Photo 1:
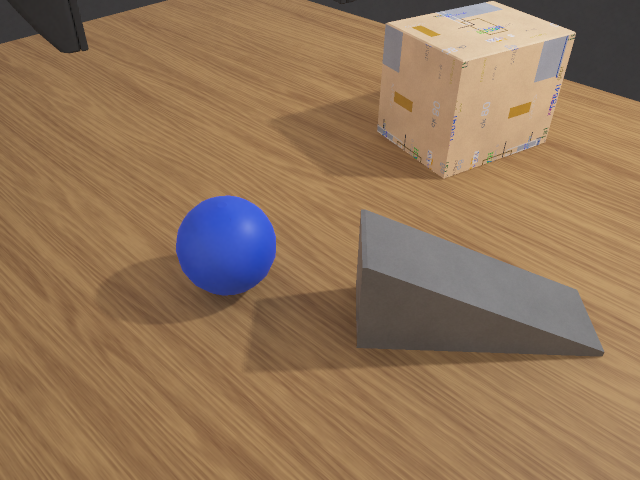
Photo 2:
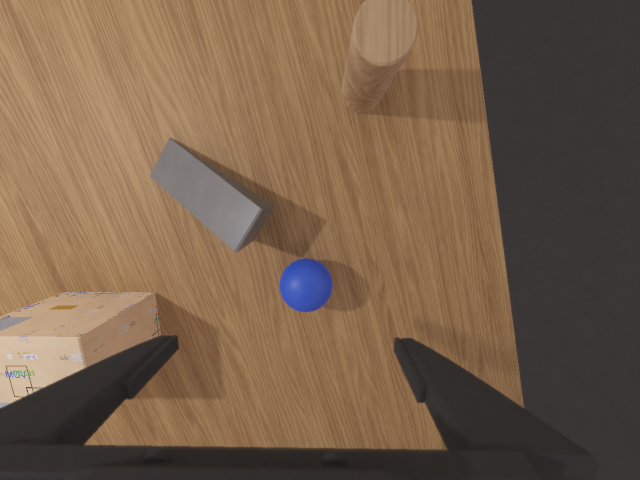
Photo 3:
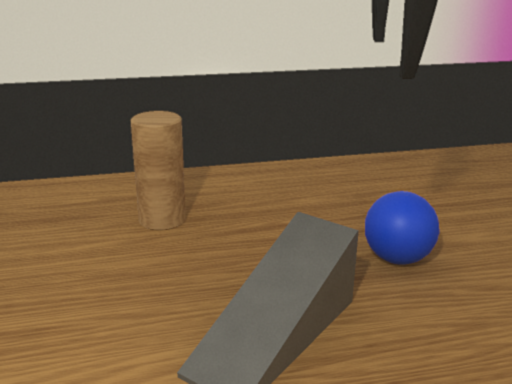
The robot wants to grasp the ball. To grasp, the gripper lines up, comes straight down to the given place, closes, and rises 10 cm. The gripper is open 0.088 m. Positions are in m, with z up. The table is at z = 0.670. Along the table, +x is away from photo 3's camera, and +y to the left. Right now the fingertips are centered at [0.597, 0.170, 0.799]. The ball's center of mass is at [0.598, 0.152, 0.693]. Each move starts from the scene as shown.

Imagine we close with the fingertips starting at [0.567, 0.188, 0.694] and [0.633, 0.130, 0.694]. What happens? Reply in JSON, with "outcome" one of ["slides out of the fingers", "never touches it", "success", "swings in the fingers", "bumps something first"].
{"outcome": "bumps something first"}

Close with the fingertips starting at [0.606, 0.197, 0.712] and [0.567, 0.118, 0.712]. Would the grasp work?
No
